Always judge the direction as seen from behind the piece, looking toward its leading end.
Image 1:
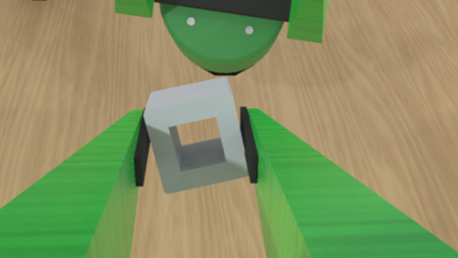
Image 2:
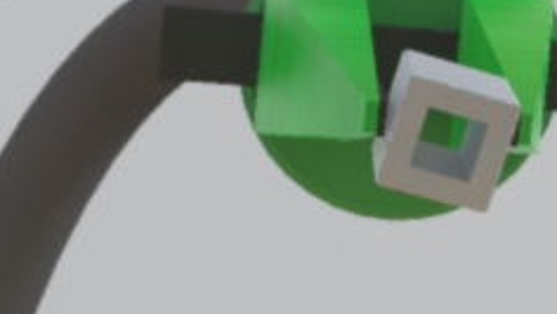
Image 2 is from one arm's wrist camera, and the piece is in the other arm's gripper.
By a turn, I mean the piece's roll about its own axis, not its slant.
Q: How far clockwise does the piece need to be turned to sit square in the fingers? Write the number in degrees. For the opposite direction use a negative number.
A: +12
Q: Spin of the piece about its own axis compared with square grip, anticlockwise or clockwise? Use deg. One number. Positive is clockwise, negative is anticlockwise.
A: -12
